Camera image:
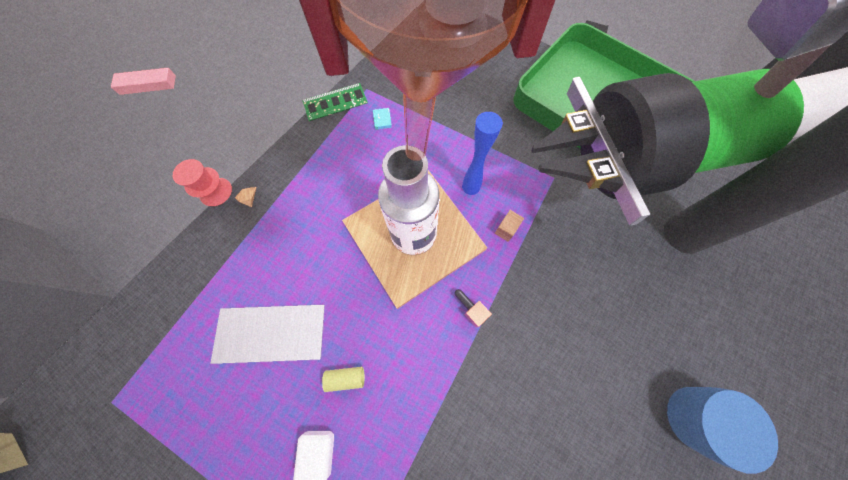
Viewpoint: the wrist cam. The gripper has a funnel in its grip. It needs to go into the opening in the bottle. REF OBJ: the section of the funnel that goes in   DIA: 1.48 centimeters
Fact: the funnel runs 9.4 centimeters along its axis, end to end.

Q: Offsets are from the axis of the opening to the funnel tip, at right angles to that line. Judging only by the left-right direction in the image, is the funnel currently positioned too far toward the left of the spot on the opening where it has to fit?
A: No
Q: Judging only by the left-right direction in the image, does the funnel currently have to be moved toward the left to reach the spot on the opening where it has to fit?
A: Yes
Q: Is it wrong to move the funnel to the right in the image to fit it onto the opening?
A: Yes
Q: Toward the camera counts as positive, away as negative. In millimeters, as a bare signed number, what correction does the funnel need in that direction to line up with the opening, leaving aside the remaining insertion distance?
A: 2.5
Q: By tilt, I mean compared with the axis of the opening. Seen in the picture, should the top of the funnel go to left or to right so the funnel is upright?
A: left
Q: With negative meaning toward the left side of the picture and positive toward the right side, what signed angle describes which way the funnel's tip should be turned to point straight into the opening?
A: +4°
